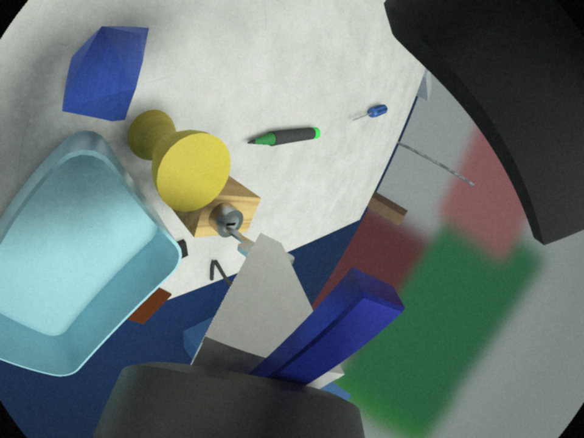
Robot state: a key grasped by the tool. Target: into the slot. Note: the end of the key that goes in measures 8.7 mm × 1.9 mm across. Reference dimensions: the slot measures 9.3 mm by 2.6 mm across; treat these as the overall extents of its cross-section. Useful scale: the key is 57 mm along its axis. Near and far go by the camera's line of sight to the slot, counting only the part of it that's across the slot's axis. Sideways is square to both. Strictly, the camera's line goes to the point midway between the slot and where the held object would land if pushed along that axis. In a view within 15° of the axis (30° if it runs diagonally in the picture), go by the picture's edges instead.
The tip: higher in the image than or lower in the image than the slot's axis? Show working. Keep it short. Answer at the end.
Tip at (228, 228), slot at (230, 224)
Gap along the axis ≈ 1.7 mm
Pushed straight in, it lands at (226, 227)
Its miss has a component of 4.9 px down in the image
Scale that way ≈ 1.34 px/mm
Offset = 4.9 / 1.34 = 3.7 mm
Answer: Lower

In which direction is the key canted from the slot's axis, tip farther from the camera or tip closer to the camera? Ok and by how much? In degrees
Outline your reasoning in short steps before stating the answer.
If it were straight, the key would be seen about 52° from end-on
It's seen about 38° from end-on
Its tail end leans 52 - 38 = 14° closer to the camera, so its tip points farther from the camera
Answer: Farther, 14°
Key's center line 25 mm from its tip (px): (247, 241)
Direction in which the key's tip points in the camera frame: [-0.72, -0.32, 0.61]
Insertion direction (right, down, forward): [-0.74, -0.51, 0.44]
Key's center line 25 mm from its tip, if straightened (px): (249, 248)
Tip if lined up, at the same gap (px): (232, 225)
